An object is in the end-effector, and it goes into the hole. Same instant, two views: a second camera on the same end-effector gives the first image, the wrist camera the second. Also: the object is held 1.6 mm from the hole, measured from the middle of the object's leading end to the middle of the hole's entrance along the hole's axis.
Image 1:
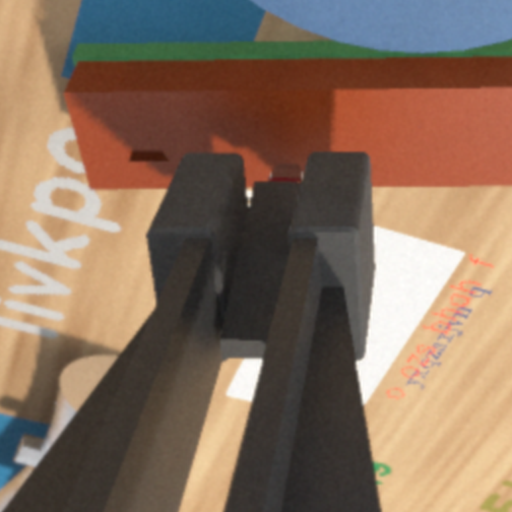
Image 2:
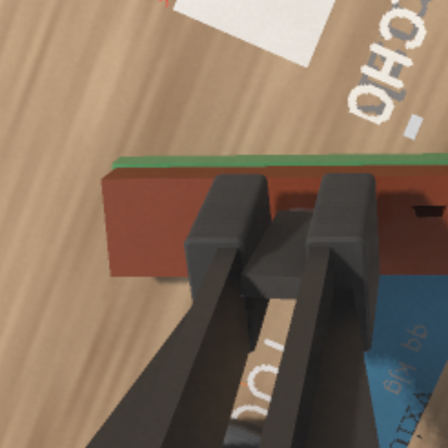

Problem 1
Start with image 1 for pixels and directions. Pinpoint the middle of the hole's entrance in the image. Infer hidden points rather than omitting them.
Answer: x=147, y=156
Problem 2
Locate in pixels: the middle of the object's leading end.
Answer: x=288, y=166
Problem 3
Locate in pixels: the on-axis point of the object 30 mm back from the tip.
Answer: x=260, y=323
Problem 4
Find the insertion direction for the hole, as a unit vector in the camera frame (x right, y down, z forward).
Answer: [0.02, -0.61, 0.80]
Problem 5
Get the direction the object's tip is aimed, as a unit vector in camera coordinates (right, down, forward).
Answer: [0.02, -0.61, 0.80]
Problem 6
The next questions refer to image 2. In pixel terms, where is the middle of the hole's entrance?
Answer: x=429, y=211
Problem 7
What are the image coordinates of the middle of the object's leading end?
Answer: x=308, y=211
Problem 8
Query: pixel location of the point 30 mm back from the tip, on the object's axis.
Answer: x=277, y=275
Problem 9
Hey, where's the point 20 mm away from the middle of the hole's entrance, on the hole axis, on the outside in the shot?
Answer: x=426, y=251
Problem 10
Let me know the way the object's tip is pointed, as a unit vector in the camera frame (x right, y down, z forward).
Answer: [0.02, -0.23, 0.97]
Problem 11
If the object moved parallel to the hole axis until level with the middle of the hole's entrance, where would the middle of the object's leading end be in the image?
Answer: x=309, y=208
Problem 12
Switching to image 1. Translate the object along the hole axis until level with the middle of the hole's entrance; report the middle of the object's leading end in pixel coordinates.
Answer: x=290, y=159
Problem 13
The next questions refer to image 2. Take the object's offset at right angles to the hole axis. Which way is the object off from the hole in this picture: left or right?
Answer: left
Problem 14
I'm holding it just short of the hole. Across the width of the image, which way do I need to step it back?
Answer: To the right.
